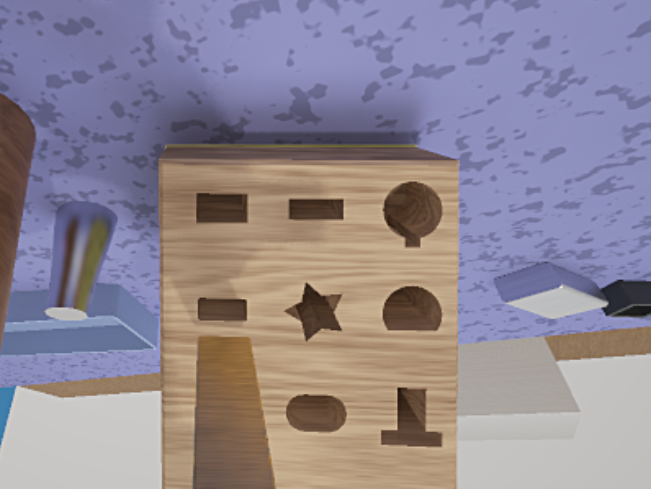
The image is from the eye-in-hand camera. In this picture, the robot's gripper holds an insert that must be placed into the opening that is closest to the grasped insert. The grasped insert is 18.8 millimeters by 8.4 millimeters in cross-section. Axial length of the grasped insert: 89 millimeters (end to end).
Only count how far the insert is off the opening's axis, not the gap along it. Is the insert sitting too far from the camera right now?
Yes

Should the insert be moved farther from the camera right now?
No
